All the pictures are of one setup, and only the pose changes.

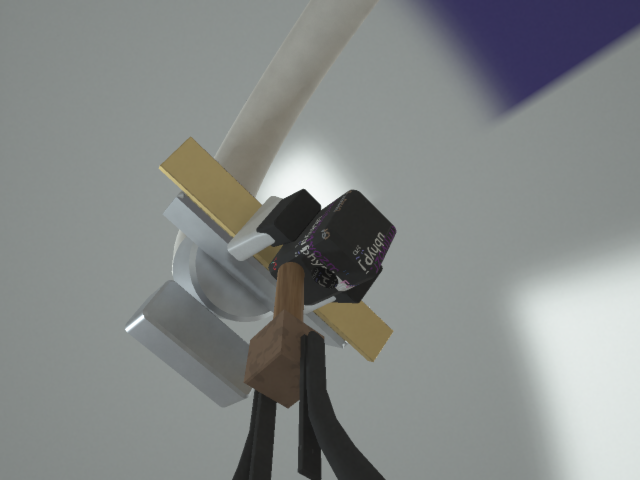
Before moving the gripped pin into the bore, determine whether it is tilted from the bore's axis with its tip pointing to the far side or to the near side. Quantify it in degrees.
23° to the far side

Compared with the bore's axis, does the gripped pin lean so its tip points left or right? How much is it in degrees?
17° left

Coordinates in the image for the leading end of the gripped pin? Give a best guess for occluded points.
[291, 271]

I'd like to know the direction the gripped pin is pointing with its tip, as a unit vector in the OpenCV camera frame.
[0.00, -0.51, 0.86]

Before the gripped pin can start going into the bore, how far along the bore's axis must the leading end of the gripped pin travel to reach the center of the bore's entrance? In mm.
2.5 mm

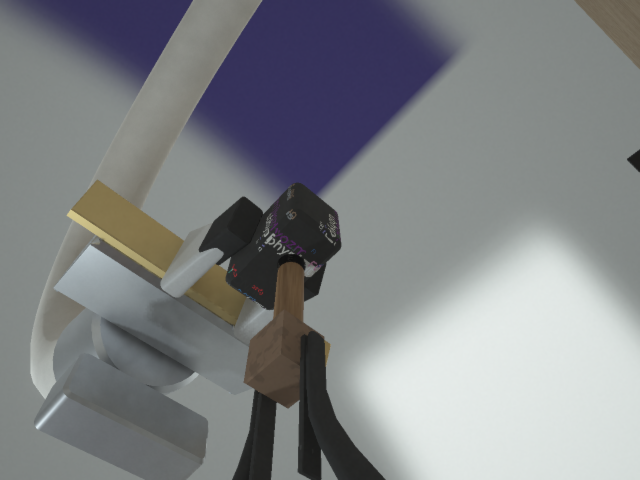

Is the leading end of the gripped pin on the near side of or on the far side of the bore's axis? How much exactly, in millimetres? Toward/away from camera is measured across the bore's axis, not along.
0.0 mm

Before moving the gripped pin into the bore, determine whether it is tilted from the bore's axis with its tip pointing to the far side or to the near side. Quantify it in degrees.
0°

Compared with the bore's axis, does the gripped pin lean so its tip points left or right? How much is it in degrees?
0°

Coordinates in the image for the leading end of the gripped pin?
[291, 271]

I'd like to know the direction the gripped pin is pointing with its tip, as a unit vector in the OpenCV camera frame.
[0.00, -0.51, 0.86]

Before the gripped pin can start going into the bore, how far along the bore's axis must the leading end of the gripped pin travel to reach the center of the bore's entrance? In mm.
3.1 mm

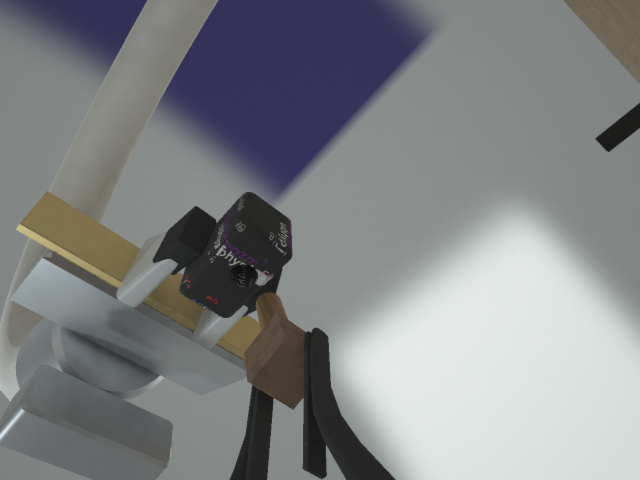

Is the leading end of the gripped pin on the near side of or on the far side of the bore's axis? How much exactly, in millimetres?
6.6 mm to the far side

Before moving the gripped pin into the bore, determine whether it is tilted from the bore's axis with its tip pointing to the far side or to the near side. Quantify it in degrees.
20° to the far side

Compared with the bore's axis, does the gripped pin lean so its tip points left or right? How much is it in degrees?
6° left

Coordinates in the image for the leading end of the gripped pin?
[268, 303]

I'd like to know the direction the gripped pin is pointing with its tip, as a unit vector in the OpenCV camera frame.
[-0.19, -0.23, 0.95]

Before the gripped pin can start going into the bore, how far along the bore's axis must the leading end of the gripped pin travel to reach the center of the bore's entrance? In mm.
6.2 mm

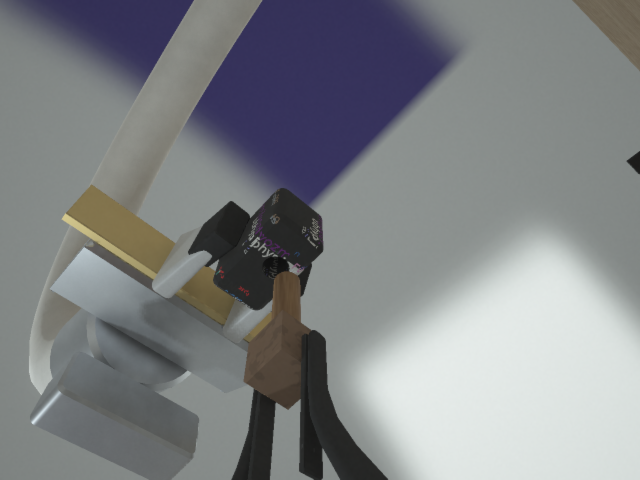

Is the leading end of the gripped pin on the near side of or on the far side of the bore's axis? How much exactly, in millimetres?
1.1 mm to the near side

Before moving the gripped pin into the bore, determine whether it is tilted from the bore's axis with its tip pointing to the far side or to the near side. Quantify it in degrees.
6° to the far side

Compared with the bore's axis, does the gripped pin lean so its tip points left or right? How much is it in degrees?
1° left

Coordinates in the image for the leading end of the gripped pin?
[287, 281]

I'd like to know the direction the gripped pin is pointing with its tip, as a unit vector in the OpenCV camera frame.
[-0.03, -0.42, 0.91]

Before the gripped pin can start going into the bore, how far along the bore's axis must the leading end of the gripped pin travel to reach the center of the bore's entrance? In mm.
8.8 mm
